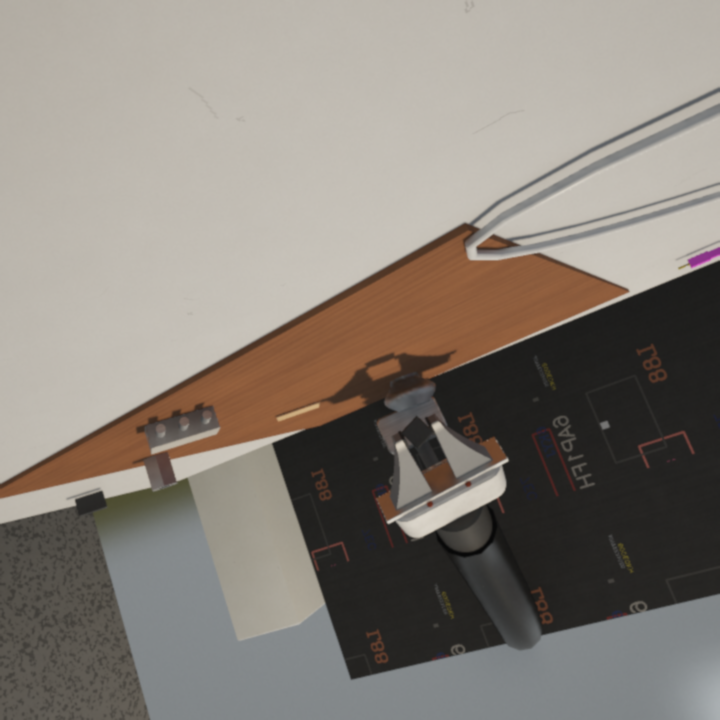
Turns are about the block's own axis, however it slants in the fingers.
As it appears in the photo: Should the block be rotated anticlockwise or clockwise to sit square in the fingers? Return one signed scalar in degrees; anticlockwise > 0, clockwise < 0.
-19
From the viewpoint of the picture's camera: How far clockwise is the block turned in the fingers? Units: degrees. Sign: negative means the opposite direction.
-19
